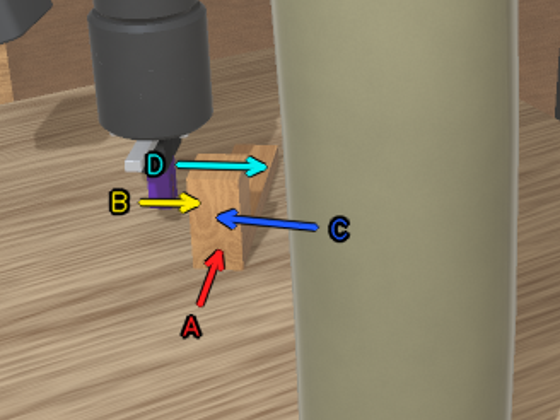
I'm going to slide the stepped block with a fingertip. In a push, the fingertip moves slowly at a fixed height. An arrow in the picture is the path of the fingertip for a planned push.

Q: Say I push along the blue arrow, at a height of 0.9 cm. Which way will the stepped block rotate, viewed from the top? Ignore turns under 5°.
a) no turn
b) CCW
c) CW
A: c
